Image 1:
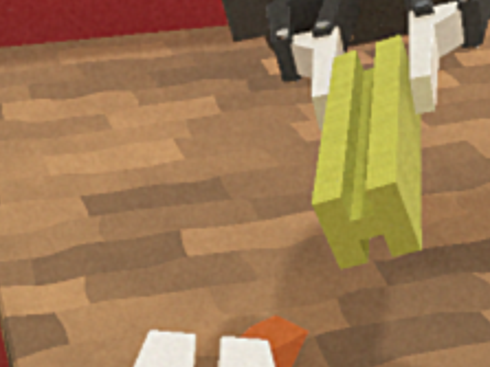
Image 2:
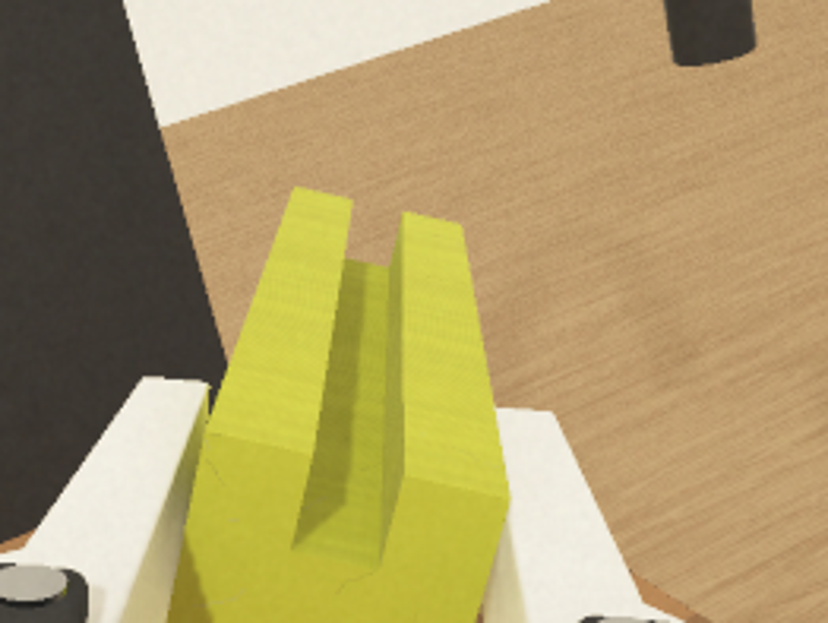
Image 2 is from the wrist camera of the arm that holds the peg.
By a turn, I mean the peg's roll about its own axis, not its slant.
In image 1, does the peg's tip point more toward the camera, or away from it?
toward

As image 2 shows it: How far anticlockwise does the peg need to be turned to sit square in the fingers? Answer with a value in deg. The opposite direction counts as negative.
8

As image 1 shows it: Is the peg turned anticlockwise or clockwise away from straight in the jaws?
anticlockwise

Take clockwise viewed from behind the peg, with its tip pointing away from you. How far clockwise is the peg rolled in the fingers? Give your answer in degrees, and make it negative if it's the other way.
8

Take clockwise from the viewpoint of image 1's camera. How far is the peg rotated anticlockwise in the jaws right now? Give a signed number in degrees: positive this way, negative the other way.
8
